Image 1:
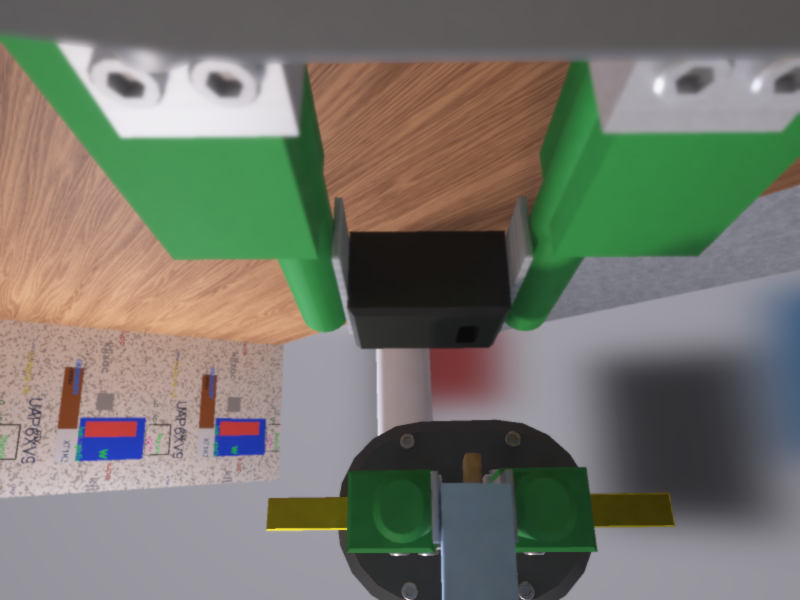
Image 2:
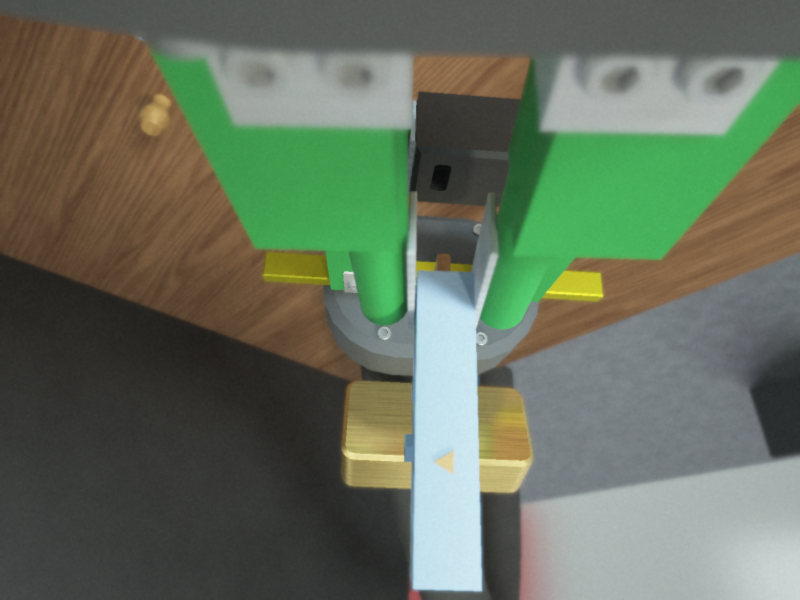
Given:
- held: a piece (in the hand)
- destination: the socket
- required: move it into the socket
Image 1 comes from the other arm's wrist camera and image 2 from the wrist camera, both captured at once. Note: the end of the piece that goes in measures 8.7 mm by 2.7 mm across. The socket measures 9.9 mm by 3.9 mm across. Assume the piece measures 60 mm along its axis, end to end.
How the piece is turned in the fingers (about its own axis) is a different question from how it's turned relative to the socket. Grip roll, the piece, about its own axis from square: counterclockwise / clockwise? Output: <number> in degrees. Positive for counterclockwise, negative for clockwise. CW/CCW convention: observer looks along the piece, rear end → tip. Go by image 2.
-2
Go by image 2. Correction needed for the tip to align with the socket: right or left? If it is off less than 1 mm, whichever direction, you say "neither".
neither
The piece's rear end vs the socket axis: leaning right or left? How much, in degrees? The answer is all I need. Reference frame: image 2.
right, 1°
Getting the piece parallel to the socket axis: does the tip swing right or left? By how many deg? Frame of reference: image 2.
right, 1°
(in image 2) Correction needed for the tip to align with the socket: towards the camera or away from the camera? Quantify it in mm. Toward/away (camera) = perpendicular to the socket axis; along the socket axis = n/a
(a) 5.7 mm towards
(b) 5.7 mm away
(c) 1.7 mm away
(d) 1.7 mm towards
c
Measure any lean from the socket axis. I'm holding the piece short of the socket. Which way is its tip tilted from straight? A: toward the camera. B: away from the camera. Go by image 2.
A
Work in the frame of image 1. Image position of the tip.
[471, 457]
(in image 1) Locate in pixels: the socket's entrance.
[467, 334]
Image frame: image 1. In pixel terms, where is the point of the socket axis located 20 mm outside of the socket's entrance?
[473, 443]
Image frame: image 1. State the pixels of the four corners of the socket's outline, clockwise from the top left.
[459, 326], [481, 325], [474, 343], [454, 343]
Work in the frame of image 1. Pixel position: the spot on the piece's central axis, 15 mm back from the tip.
[475, 551]
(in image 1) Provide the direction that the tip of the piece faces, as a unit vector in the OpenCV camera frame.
[0.01, -0.90, 0.43]
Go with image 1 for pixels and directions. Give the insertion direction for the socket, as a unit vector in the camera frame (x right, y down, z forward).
[0.00, -0.92, 0.38]
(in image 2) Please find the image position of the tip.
[442, 262]
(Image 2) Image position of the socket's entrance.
[440, 178]
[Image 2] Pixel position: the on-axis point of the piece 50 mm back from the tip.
[442, 520]
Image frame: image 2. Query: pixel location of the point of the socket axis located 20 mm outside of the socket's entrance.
[439, 256]
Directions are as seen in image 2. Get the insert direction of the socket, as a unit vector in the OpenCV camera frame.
[0.04, -0.92, 0.38]
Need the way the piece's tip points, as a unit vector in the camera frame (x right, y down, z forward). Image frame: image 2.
[0.02, -0.94, 0.33]
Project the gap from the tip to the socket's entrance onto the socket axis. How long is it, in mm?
22.2 mm
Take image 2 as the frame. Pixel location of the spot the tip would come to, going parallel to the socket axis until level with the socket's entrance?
[442, 173]
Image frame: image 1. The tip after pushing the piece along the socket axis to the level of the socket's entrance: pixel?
[464, 338]
